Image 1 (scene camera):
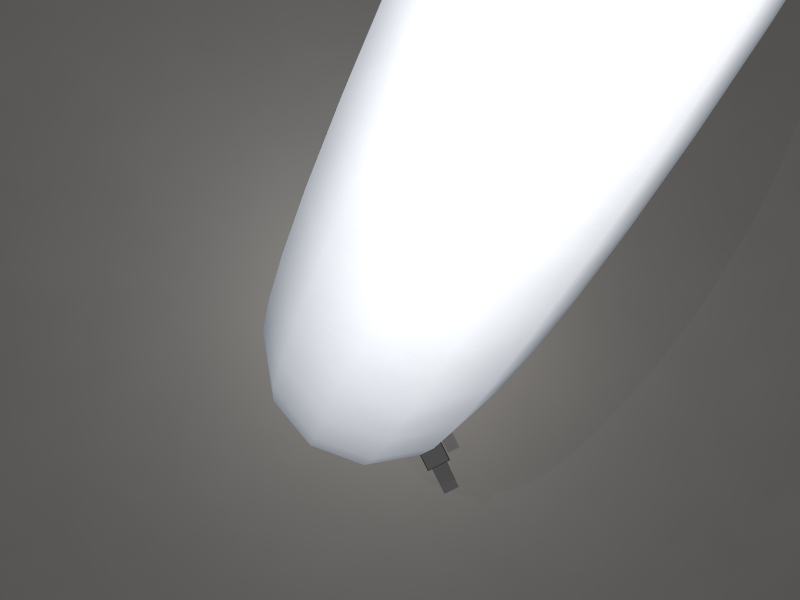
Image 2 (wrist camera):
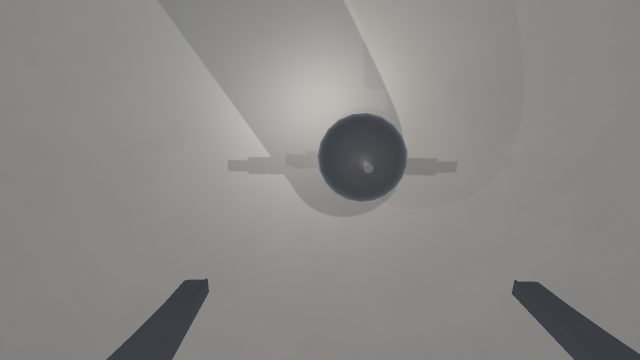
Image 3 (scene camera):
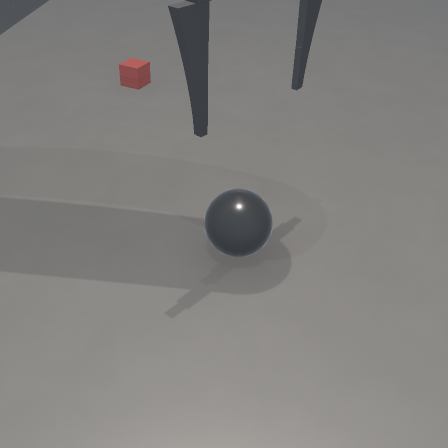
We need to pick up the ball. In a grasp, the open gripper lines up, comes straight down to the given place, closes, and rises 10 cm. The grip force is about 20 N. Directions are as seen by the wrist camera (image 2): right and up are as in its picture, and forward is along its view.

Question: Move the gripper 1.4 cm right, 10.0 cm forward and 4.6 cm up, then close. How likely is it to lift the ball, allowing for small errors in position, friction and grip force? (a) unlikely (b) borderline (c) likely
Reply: c

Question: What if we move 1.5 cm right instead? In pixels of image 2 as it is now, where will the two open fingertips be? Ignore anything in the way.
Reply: [254, 285] and [558, 286]

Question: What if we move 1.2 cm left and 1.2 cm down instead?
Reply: [172, 322] and [476, 323]

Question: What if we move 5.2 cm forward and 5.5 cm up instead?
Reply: [245, 141] and [448, 142]

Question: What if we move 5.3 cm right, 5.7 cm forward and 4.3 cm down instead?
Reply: [350, 330] and [547, 331]
